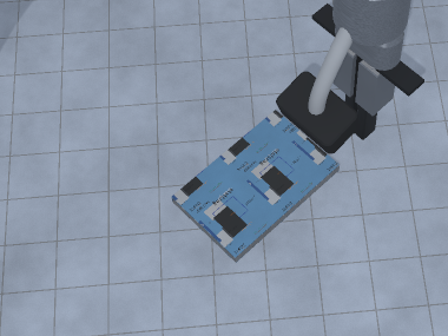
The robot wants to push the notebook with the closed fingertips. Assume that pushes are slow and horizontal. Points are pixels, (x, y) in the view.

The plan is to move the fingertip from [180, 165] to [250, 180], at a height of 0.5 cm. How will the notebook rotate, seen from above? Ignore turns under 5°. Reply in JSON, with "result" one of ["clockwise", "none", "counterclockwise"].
{"result": "none"}
